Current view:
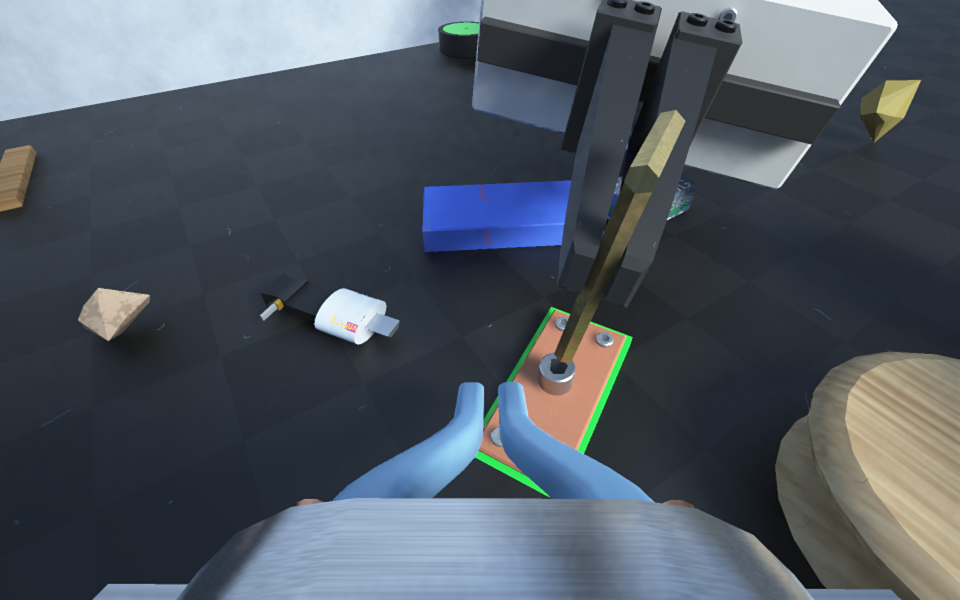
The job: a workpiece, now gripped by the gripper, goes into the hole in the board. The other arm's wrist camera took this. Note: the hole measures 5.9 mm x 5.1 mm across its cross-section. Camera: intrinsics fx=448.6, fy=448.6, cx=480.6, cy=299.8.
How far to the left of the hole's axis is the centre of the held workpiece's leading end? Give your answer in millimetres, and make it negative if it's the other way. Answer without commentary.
-1
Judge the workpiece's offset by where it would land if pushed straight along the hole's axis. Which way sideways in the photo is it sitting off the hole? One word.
right
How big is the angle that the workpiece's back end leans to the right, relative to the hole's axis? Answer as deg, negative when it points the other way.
8.5
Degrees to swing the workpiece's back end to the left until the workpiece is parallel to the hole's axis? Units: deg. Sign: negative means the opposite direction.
8.5
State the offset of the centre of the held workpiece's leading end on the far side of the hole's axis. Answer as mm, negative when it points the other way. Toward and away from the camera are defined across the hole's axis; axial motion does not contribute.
-4
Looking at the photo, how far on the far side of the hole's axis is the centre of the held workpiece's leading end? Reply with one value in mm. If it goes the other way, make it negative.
-4
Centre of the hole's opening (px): (557, 366)
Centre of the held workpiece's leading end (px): (563, 355)
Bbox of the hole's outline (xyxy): [547, 358, 567, 374]
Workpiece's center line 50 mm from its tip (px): (634, 195)
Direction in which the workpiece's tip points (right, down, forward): [-0.10, 0.64, 0.76]
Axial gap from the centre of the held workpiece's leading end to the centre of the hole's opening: 12 mm
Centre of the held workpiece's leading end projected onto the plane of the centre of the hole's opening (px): (560, 379)
